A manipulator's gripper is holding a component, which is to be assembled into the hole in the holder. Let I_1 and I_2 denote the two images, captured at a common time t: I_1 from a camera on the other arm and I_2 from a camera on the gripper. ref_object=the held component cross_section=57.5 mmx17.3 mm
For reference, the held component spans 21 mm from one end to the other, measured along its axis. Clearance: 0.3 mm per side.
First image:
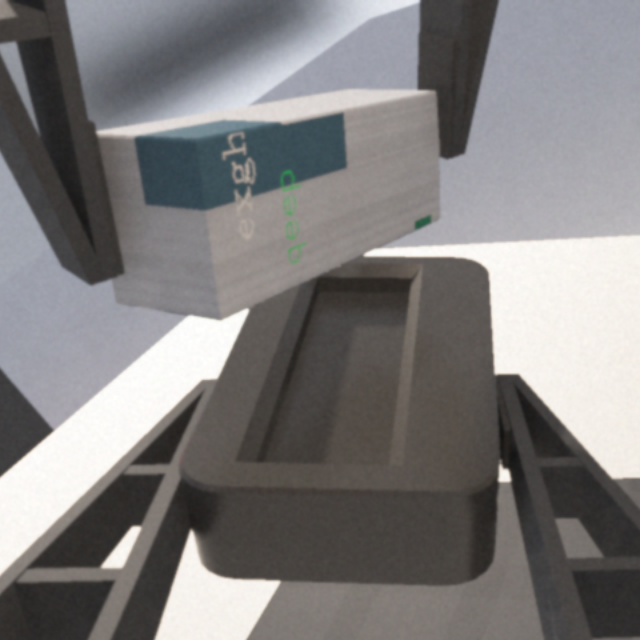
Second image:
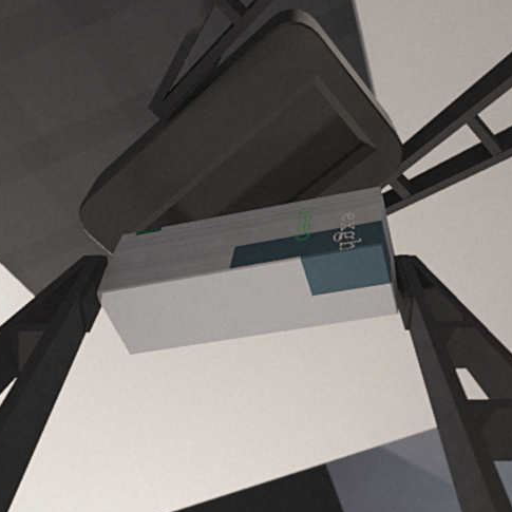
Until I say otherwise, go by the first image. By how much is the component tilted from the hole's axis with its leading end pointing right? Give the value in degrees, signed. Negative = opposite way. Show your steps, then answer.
Leading end at (302, 256)
20 mm back along its center line: (289, 116)
If it were straight, that would be at (289, 120)
The difference has a component of 0.0 px left
At about 7.27 px/mm, that's 0.0 / 7.27 = 0.0 mm
Its tail end leans asin(0.0 / 20) = 0° that way
=> 0
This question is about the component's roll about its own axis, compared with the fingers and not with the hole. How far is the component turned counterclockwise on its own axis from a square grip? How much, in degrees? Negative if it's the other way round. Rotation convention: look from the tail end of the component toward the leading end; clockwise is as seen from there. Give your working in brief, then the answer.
Across its leading end, its midline runs from (256, 250) to (351, 262)
Square in the fingers, that would run from (267, 247) to (340, 265)
So it's rolled about 16° counterclockwise
=> +16
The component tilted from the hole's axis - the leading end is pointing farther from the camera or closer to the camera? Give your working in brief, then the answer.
If it were straight, the component would be seen about 66° from end-on
It's seen about 75° from end-on
Its tail end leans 75 - 66 = 9° farther from the camera, so its leading end points closer to the camera
=> closer
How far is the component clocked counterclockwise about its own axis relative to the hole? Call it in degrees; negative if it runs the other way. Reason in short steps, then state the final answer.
Across its leading end, its midline runs from (256, 250) to (351, 262)
Matched to the hole, that would run from (245, 257) to (359, 255)
So it's rolled about 25° clockwise
=> -25
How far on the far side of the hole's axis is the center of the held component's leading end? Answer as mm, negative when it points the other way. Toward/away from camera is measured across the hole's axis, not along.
+1.1
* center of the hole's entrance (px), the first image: (346, 344)
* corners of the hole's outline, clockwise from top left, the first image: (317, 267), (411, 268), (388, 456), (252, 453)
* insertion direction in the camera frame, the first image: [0.01, 0.82, 0.57]
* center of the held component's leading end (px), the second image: (258, 243)
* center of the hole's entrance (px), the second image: (244, 197)
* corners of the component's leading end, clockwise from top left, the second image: (123, 233), (380, 185), (394, 253), (153, 293)
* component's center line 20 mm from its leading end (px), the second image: (246, 301)
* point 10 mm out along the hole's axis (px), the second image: (242, 215)
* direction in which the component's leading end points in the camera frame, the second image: [0.05, -0.63, 0.77]
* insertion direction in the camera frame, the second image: [-0.06, -0.54, 0.84]
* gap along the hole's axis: 15.1 mm
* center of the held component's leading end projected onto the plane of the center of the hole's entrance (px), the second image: (260, 214)
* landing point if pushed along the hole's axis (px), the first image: (310, 343)
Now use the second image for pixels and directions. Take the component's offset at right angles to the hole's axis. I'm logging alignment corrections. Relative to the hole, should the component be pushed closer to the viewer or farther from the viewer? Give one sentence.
It should be pushed closer to the viewer.
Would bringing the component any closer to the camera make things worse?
No
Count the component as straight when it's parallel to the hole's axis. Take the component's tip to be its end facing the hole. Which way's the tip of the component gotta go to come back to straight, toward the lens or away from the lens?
Away
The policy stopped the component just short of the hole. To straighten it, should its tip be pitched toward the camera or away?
Its tip should be pitched away from the camera.
